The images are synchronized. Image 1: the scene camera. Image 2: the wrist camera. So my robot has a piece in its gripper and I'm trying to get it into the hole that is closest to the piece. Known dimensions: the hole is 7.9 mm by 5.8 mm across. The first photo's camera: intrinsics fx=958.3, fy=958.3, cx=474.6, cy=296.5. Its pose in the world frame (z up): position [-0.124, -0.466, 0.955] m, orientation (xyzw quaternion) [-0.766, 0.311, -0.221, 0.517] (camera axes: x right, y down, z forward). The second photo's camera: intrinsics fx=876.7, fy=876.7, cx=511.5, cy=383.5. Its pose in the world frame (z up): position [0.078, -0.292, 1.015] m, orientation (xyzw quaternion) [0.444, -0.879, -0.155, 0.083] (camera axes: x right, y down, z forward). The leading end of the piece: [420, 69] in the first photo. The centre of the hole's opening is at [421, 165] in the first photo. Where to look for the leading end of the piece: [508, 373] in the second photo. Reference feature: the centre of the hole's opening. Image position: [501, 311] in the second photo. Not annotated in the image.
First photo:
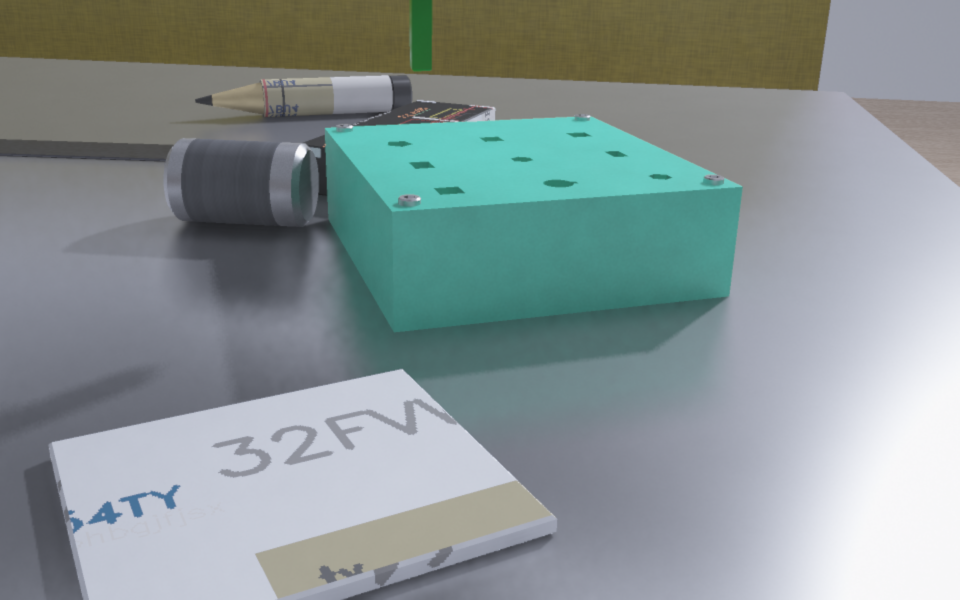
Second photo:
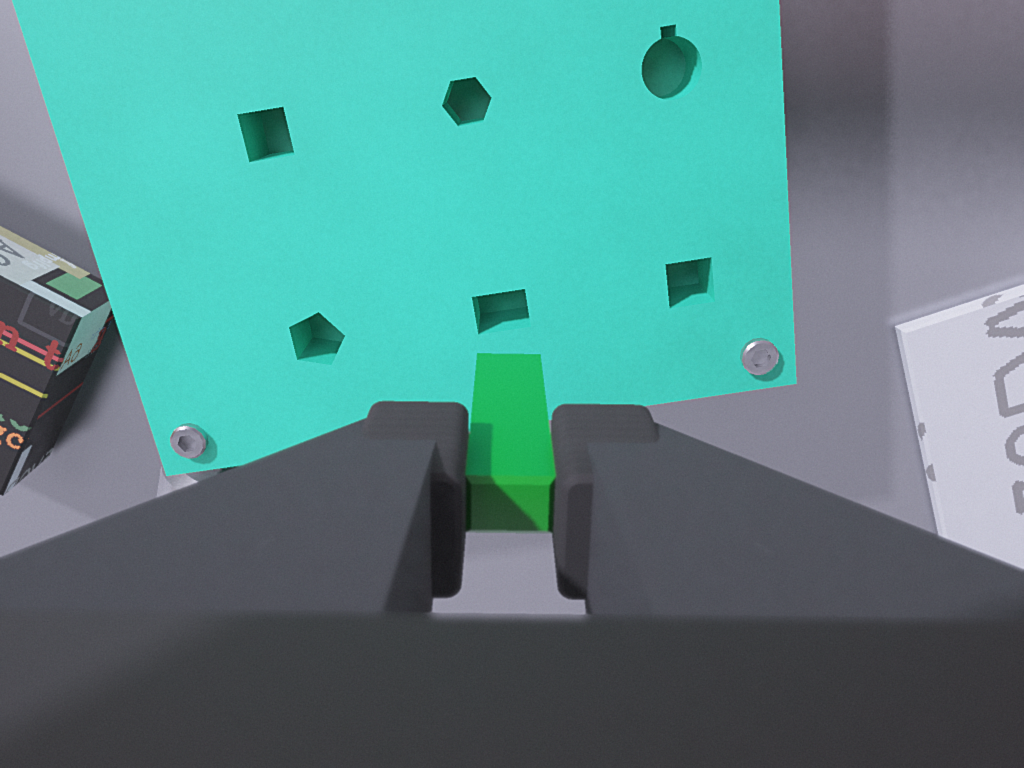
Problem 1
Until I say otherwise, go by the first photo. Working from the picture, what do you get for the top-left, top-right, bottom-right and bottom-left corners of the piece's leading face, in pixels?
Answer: [412, 67], [427, 67], [430, 71], [413, 71]
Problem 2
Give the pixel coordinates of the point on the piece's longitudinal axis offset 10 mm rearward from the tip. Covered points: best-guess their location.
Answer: [420, 30]
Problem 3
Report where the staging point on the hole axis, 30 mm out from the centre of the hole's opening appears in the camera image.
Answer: [421, 54]
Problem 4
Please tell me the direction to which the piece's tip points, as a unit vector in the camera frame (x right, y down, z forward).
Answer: [-0.02, 0.93, 0.37]
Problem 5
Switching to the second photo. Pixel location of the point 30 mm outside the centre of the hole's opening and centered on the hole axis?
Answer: [500, 382]
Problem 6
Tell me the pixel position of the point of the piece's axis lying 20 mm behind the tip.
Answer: [509, 442]
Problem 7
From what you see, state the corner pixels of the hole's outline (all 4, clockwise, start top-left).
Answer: [471, 296], [525, 288], [530, 326], [478, 334]
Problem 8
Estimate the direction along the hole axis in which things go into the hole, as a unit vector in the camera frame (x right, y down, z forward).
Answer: [-0.01, -0.35, 0.94]
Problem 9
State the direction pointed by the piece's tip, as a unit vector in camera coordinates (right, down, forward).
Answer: [-0.01, -0.35, 0.94]
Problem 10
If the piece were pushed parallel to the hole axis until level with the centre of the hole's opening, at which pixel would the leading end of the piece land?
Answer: [507, 313]
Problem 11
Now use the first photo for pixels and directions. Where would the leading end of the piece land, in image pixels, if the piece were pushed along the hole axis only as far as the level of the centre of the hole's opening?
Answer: [421, 165]
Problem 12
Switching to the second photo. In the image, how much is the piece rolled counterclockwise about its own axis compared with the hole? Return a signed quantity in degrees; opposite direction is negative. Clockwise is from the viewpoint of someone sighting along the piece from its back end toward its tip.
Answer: -9.9
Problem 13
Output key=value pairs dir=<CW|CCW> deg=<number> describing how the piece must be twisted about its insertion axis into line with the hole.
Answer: dir=CCW deg=9.9
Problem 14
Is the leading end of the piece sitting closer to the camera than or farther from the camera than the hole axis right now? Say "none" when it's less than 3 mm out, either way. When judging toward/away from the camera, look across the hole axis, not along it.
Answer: none
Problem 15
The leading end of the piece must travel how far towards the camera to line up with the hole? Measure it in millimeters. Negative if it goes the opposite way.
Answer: 0
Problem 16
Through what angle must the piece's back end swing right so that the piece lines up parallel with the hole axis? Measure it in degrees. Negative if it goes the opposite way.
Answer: 0.0
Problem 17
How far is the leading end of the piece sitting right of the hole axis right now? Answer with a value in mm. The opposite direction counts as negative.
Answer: 1
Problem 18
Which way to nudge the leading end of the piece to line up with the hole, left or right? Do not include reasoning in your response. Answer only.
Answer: Left
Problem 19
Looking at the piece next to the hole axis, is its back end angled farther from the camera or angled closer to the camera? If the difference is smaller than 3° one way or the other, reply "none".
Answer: none
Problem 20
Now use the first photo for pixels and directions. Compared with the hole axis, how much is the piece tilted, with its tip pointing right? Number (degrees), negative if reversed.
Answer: 0.0
